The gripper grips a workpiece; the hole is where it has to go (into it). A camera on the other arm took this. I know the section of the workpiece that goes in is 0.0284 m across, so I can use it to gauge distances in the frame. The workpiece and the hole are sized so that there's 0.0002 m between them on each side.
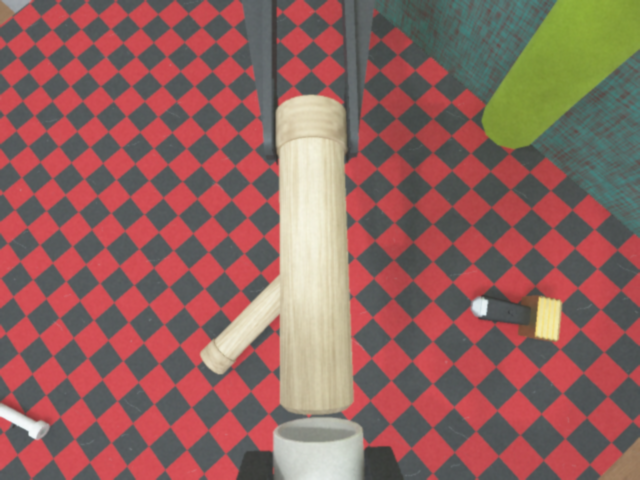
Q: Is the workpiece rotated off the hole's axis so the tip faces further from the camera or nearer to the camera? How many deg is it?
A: 0°
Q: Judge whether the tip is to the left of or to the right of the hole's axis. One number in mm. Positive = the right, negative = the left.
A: 0
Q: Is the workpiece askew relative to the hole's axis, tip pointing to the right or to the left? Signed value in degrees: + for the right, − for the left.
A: 0
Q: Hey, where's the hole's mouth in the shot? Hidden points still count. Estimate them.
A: (318, 428)
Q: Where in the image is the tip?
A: (317, 406)
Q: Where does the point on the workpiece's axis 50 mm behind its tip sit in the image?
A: (314, 277)
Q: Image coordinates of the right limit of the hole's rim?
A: (355, 427)
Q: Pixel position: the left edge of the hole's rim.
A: (280, 429)
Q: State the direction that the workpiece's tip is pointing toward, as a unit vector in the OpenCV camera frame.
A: [0.02, 0.98, -0.20]
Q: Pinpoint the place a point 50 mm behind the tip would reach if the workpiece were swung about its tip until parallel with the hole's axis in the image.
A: (314, 277)
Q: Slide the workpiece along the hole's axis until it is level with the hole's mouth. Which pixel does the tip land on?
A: (317, 428)
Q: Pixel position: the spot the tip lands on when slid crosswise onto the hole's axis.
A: (317, 406)
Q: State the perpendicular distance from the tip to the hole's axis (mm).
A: 0 mm
